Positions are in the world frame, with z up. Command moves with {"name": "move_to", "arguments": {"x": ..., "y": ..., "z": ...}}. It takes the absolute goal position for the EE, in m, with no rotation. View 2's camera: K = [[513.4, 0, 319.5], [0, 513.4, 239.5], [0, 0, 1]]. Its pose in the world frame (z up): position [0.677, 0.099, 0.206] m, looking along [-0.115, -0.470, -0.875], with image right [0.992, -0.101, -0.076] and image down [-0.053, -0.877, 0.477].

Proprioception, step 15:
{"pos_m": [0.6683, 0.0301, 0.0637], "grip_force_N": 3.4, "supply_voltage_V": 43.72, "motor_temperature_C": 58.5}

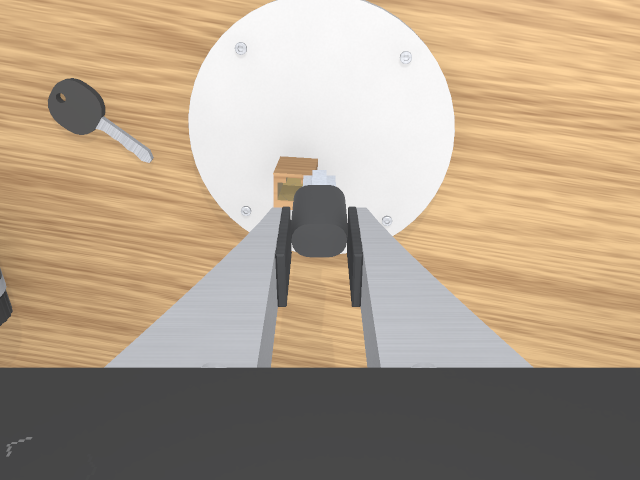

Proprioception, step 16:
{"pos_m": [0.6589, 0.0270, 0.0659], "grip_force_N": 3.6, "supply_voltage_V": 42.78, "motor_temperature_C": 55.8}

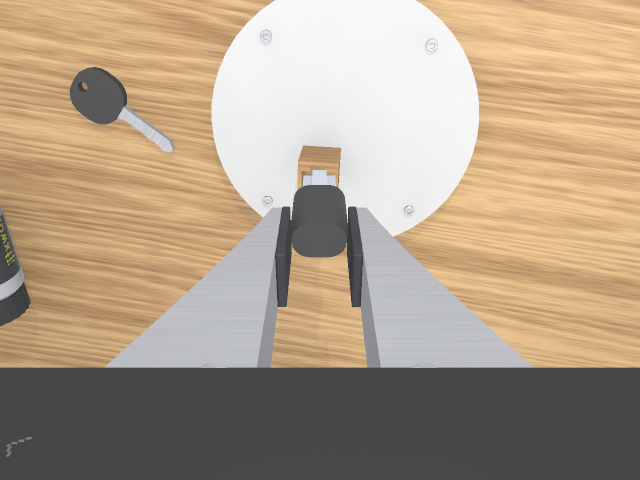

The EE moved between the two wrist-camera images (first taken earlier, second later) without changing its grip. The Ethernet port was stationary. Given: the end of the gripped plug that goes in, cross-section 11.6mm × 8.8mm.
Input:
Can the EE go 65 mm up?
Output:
{"name": "move_to", "arguments": {"x": 0.6589, "y": 0.0270, "z": 0.1309}}
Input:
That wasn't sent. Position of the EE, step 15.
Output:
[0.6683, 0.0301, 0.0637]
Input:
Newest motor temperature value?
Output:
55.8 C
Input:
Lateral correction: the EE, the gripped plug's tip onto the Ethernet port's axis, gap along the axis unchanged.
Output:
{"name": "move_to", "arguments": {"x": 0.6579, "y": 0.0265, "z": 0.0659}}
